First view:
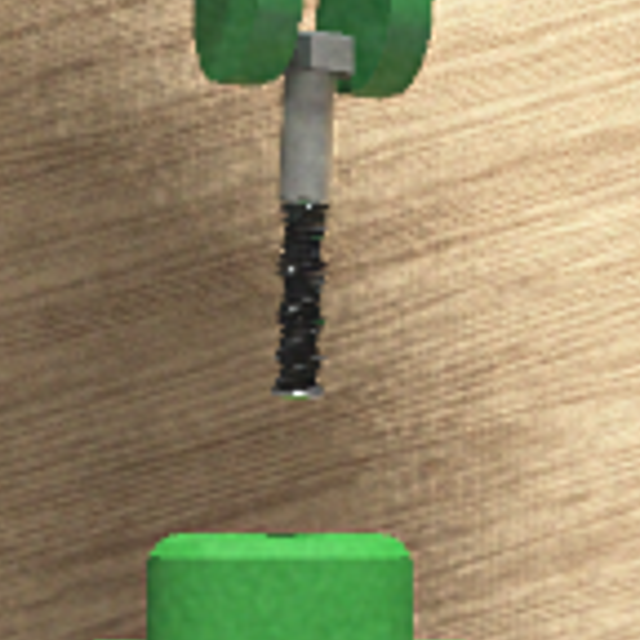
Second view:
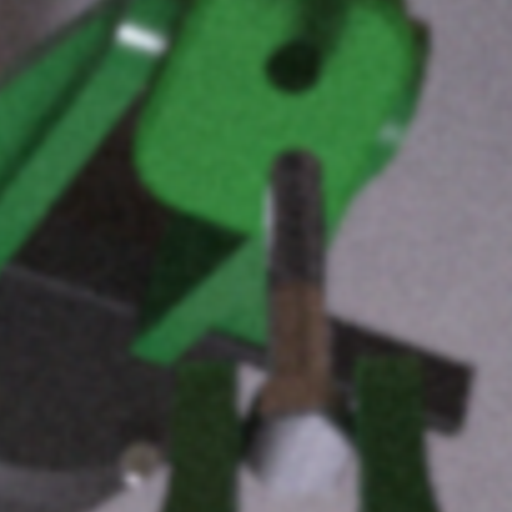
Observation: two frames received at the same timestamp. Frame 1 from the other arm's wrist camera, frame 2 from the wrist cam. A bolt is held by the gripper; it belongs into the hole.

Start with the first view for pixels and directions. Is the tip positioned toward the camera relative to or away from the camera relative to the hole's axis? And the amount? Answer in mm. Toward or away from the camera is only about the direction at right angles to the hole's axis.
toward, 2.9 mm
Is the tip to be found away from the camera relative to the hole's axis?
no
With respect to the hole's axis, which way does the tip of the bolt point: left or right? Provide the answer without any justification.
left
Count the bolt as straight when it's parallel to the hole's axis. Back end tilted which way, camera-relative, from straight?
Toward the camera.
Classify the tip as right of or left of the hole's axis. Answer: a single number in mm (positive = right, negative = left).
1.5
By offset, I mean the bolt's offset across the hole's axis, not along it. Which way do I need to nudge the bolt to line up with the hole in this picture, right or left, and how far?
Left, 1.5 mm
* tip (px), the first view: [297, 396]
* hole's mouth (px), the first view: [281, 535]
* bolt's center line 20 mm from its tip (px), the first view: [306, 164]
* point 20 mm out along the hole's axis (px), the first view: [280, 297]
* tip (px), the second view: [295, 169]
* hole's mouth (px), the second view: [293, 67]
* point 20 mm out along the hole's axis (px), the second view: [293, 195]
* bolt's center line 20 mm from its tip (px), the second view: [296, 337]
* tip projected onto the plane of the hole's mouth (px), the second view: [296, 98]
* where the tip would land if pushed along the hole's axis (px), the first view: [298, 536]
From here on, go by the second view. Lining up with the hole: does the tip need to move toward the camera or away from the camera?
toward
